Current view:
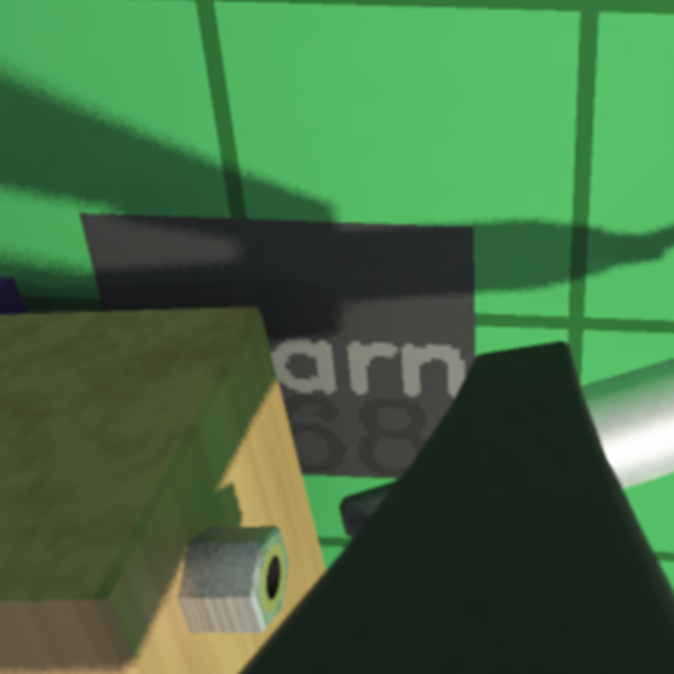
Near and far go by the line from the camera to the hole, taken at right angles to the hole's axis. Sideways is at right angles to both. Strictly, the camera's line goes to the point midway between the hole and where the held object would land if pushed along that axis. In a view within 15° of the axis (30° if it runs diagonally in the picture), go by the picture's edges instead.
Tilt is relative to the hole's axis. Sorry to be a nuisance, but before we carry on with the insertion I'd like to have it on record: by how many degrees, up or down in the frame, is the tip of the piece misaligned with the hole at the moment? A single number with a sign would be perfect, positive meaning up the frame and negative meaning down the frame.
-17°
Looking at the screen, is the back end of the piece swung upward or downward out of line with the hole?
upward
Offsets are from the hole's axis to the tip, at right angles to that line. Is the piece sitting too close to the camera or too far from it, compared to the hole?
Too close
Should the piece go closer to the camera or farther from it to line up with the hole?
Farther
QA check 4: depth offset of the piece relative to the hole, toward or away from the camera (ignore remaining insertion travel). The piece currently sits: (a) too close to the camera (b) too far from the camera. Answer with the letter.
a
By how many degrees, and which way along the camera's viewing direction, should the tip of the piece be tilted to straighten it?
13° away from the camera
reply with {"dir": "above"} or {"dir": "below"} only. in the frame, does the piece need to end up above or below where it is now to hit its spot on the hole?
{"dir": "below"}
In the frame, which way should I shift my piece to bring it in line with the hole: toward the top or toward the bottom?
bottom
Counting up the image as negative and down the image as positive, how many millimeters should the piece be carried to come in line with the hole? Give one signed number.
+5.3 mm
